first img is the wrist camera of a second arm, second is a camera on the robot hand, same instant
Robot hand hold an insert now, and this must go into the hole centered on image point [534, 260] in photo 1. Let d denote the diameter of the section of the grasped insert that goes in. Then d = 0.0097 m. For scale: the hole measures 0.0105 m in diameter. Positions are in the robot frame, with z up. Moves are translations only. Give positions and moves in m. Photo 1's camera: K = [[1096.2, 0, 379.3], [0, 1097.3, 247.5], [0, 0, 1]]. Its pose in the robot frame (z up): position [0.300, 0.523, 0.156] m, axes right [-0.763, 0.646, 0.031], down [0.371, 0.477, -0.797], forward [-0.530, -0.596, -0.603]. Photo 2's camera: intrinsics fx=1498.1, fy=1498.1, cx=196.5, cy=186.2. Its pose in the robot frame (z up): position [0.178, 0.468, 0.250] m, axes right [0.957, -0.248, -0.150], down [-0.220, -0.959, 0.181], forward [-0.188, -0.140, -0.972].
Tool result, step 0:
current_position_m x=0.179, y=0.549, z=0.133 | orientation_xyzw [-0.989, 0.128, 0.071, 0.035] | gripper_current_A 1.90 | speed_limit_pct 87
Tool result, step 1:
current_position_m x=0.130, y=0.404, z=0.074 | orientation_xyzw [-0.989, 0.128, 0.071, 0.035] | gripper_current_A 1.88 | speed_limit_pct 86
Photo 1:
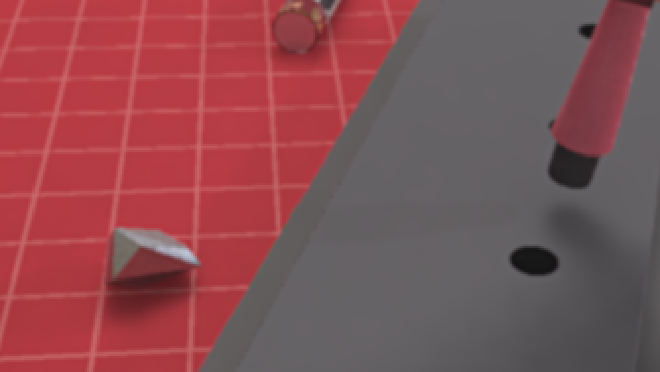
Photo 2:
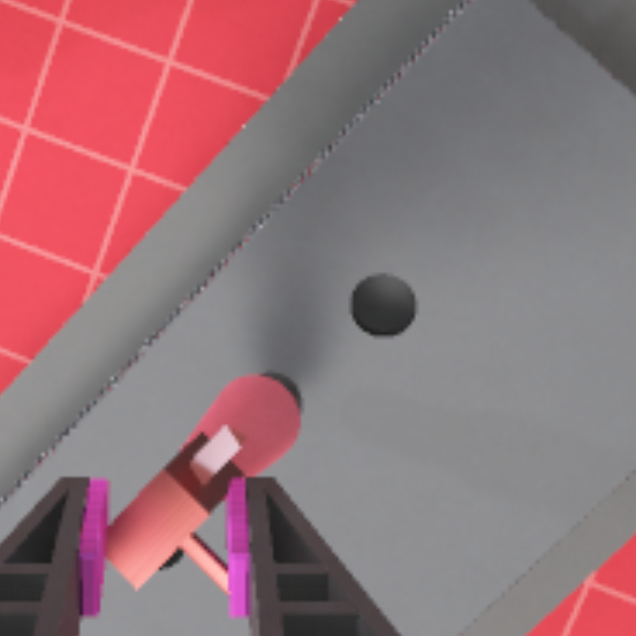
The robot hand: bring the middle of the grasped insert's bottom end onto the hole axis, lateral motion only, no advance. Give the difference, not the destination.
x=0.020, y=0.009, z=0.000
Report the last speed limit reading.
86%
